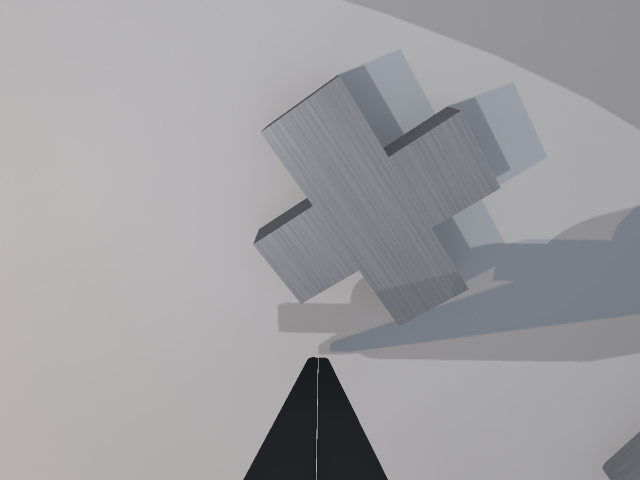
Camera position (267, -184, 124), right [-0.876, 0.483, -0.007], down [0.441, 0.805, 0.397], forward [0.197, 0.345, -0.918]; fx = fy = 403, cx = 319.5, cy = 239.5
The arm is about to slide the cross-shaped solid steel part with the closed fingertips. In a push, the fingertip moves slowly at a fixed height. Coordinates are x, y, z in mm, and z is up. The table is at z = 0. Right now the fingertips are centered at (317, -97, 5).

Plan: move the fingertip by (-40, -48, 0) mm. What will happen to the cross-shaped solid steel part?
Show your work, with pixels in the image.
The push goes from (318, 361) to (356, 201).
In the image, it goes mostly up.
The center of mass is at (370, 210).
The push's line passes left of the center of mass.
Pushing up, left of the center of mass, turns it clockwise.
Answer: It slides, and turns clockwise by about 15° (seen from above).

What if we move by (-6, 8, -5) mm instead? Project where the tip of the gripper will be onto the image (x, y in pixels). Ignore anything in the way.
(341, 362)
